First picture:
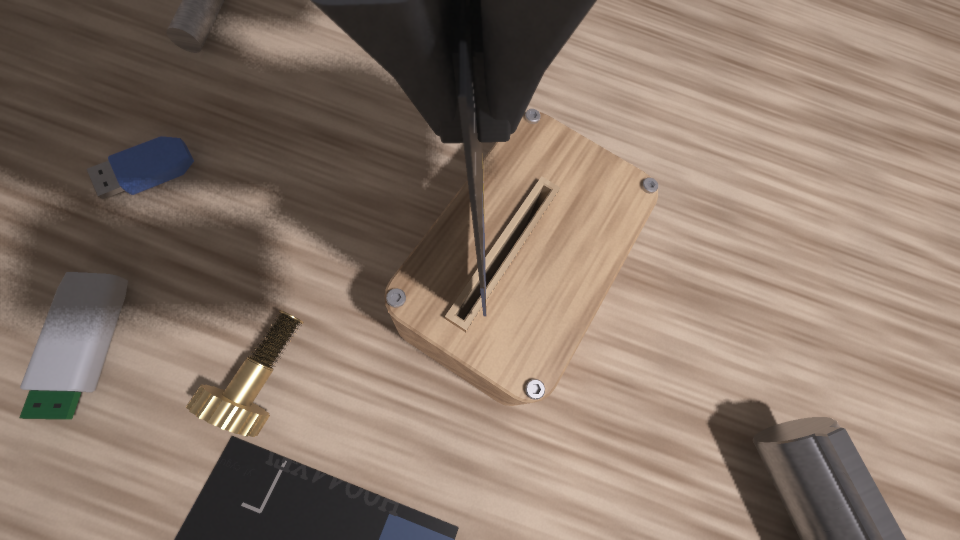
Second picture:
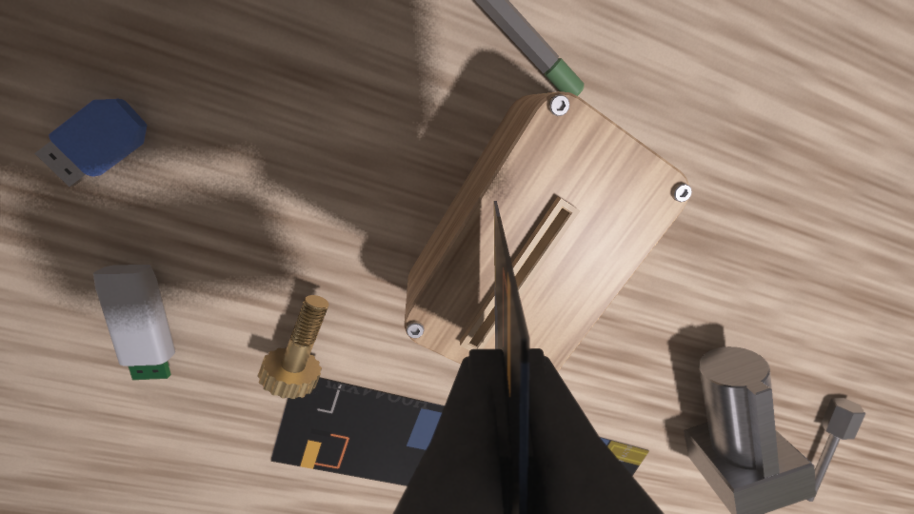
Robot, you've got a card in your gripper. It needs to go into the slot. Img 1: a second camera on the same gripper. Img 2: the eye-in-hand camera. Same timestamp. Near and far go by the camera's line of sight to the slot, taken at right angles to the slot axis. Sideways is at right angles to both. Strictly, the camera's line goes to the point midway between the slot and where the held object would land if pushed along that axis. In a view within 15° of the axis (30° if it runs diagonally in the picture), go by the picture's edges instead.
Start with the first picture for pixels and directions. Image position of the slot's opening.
[506, 247]
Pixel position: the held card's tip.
[483, 234]
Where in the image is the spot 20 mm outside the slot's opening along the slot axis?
[517, 221]
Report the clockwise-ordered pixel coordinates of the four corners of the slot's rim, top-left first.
[543, 184], [551, 188], [464, 320], [455, 314]
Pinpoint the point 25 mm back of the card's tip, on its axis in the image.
[480, 191]
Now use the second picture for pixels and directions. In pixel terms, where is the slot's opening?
[517, 281]
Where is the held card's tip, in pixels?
[495, 284]
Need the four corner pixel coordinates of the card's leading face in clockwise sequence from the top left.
[493, 205], [496, 205], [497, 356], [495, 356]
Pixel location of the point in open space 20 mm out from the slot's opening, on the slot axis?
[532, 309]
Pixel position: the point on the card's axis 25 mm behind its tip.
[499, 319]
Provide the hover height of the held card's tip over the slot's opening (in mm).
6
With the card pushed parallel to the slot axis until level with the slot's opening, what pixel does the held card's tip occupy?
[493, 277]
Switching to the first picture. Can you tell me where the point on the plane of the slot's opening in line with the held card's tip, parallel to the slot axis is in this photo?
[481, 241]
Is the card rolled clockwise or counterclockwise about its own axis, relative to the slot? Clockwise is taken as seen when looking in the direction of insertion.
counterclockwise
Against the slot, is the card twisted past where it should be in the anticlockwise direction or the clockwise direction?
anticlockwise
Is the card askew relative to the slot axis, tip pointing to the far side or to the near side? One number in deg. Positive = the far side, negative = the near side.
-1
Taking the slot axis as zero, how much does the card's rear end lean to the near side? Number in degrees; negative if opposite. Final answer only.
-1
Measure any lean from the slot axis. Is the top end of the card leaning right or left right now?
Left
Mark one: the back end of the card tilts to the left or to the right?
left
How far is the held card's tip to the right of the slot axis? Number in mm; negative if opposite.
-8
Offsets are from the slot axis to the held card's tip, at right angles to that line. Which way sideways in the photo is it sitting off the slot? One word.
left
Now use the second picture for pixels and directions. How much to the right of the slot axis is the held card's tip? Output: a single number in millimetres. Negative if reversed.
-7
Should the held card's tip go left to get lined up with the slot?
no
